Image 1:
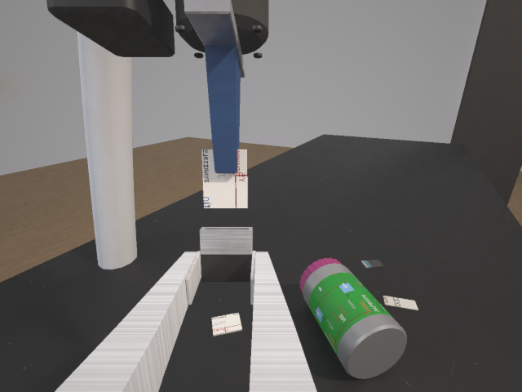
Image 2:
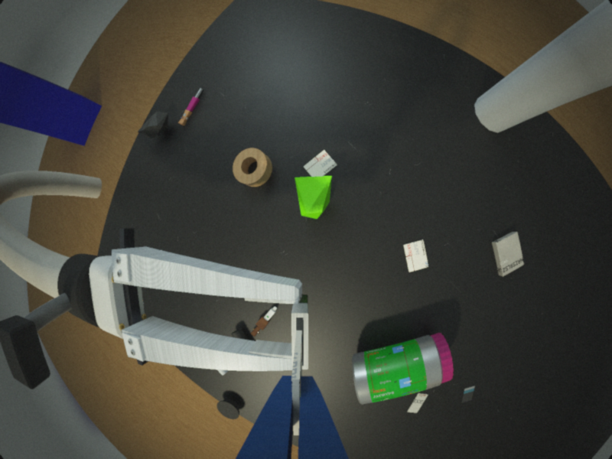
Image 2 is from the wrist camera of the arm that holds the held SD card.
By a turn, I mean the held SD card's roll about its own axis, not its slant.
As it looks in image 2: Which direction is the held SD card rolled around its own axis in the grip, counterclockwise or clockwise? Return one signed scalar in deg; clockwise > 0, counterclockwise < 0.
0

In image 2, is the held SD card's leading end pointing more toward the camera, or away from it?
away
